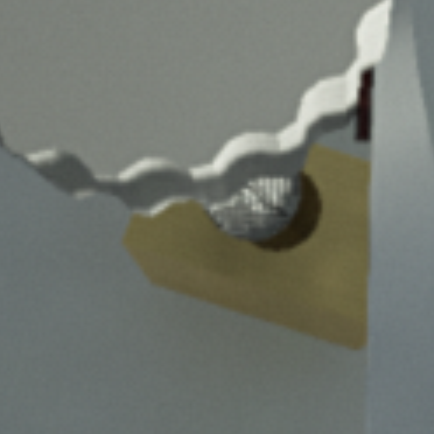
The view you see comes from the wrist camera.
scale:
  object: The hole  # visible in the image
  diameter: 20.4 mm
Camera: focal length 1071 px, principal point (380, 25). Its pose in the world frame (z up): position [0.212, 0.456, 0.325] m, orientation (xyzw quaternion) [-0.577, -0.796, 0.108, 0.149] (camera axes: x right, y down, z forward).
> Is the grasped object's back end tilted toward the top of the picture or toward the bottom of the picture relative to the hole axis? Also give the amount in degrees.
0°
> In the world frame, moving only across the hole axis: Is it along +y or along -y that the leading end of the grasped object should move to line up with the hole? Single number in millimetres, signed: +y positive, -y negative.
4.7
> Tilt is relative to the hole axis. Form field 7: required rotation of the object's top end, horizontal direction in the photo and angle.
Right, 5°
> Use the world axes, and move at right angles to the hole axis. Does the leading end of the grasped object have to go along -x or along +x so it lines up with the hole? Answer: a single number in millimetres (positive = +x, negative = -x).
-3.6
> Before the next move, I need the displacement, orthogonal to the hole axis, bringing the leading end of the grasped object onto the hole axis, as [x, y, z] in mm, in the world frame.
[-3.6, 4.7, 0.0]
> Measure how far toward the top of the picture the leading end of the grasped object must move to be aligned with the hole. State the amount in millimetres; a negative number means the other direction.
2.1
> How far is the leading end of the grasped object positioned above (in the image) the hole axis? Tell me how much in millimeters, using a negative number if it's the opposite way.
-2.1
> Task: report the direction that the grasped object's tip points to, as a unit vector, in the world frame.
[-0.02, 0.08, -1.00]
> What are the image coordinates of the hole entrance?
(277, 206)
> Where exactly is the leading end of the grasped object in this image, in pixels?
(252, 194)
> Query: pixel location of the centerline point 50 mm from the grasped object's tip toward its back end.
(228, 134)
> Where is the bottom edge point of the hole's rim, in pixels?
(275, 251)
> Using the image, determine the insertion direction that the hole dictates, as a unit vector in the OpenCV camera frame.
[-0.11, 0.34, 0.93]
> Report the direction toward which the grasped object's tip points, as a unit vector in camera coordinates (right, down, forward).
[-0.03, 0.35, 0.94]
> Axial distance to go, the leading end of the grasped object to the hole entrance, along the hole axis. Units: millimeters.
Can't tell exactly from nearly end-on: about 9 to 35 mm. A look from the side would help.
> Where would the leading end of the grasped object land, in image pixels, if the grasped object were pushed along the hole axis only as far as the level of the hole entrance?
(252, 215)
